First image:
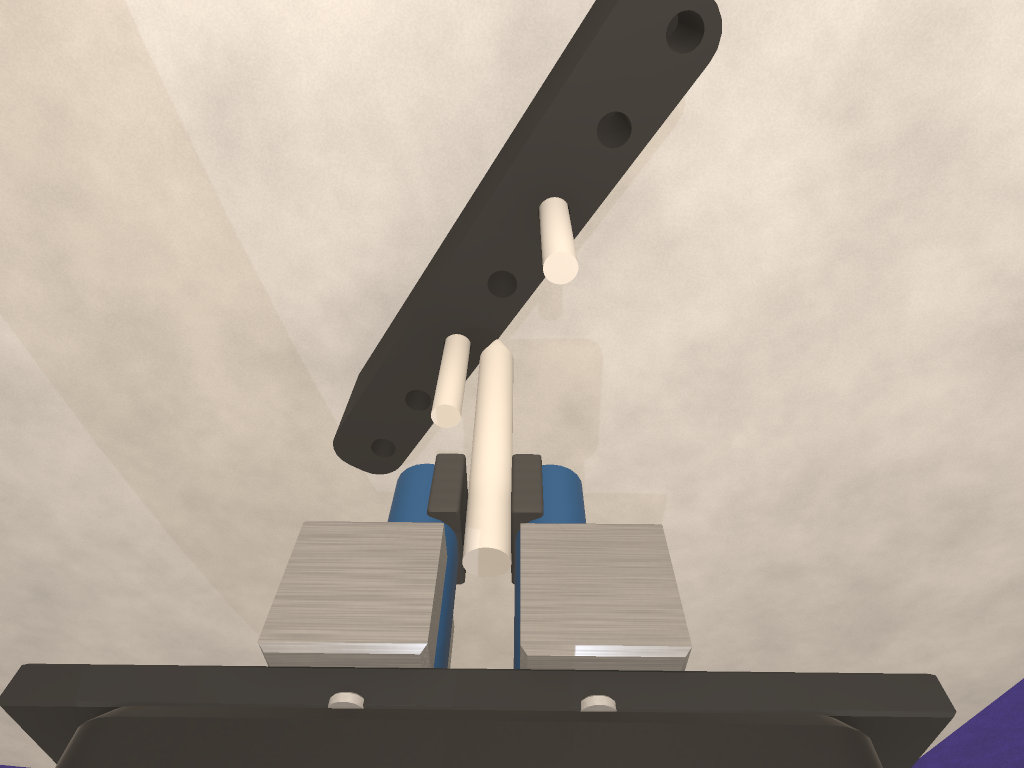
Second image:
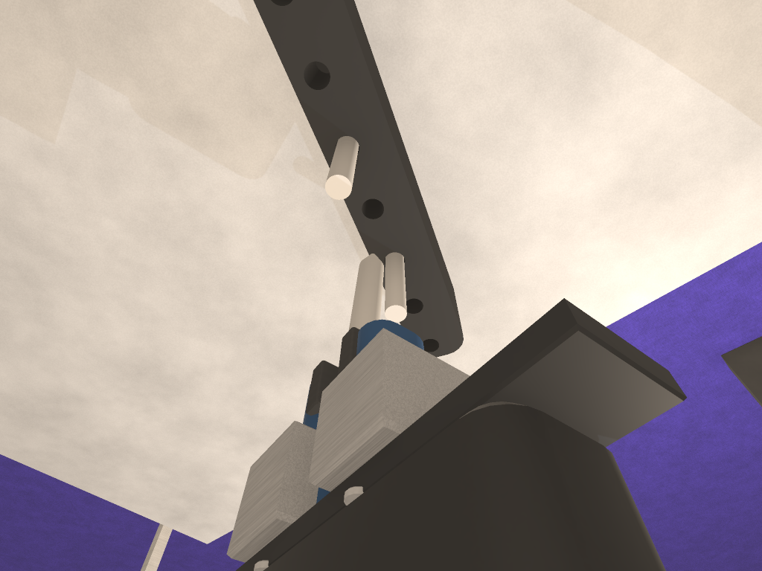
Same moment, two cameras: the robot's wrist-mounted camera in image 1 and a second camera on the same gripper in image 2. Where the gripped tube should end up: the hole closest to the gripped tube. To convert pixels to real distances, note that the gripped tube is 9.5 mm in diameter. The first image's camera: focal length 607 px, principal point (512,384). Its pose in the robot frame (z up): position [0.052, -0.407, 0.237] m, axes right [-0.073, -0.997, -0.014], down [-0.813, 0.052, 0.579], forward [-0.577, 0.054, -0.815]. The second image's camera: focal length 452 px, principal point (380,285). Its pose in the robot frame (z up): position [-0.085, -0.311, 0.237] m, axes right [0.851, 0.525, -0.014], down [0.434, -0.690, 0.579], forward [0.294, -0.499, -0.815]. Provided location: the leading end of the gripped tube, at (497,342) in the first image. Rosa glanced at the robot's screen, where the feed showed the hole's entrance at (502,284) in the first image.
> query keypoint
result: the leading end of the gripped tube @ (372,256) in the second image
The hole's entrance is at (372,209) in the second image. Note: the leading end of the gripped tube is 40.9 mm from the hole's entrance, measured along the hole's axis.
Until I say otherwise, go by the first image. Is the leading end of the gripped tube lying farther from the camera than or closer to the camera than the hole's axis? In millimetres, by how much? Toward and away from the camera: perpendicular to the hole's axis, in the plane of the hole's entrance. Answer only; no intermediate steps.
closer, 1 mm
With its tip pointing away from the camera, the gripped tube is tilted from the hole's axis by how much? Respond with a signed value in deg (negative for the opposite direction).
-2
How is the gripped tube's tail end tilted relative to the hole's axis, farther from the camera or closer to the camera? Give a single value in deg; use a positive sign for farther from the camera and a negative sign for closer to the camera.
+2
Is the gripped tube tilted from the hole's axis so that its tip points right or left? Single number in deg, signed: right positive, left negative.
0
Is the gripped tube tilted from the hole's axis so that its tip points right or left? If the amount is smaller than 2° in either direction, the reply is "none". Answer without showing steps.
none
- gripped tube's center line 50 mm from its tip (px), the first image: (491,465)
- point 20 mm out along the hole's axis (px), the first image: (500,312)
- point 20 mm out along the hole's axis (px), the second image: (371,229)
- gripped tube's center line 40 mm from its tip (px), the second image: (365,320)
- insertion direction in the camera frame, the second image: [0.01, -0.58, 0.81]
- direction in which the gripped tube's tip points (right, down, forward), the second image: [0.05, -0.57, 0.82]
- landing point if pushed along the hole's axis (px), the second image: (375,210)
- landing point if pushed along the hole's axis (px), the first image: (501,281)
